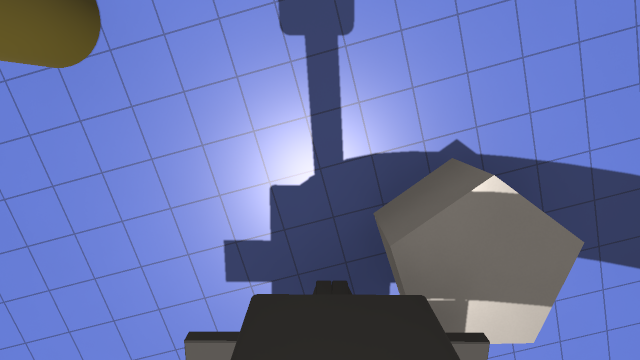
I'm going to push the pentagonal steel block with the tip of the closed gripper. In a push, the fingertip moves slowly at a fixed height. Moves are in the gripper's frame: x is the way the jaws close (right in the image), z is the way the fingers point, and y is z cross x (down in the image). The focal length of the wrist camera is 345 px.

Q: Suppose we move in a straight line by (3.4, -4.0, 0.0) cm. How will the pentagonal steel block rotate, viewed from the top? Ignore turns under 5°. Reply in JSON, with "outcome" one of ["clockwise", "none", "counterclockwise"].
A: {"outcome": "clockwise"}
